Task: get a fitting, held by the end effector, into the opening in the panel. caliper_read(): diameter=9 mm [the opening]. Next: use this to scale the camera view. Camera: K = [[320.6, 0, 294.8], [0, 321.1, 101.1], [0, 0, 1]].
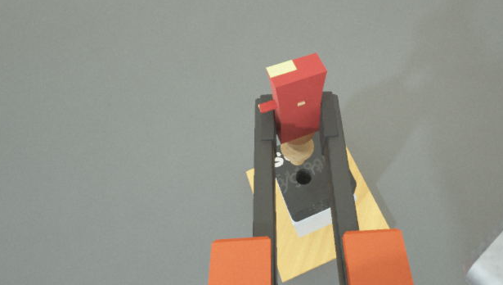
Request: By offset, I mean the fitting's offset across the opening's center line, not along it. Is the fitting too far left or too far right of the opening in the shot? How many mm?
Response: Left, 1.4 mm
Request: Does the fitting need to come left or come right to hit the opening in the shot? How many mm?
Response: Right, 1.4 mm
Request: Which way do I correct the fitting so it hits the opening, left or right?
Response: right
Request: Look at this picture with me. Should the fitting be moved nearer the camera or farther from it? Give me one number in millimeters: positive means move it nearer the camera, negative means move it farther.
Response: +3.4 mm
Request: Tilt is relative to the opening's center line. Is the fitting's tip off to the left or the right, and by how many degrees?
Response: The left, 5°
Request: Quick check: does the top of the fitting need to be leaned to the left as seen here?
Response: Yes.
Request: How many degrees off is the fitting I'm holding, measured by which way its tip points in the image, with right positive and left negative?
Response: -5°
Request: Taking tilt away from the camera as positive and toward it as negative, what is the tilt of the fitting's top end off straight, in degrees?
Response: +3°
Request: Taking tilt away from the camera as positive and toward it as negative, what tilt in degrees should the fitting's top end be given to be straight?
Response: -3°
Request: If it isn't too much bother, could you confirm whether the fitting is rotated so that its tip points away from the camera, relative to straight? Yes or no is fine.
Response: No
